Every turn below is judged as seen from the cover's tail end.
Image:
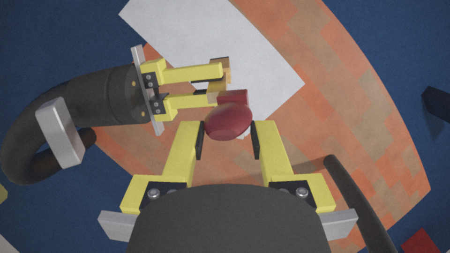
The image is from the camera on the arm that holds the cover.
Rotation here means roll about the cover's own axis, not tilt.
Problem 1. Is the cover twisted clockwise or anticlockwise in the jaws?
anticlockwise

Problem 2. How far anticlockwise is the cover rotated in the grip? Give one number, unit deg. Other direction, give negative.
7
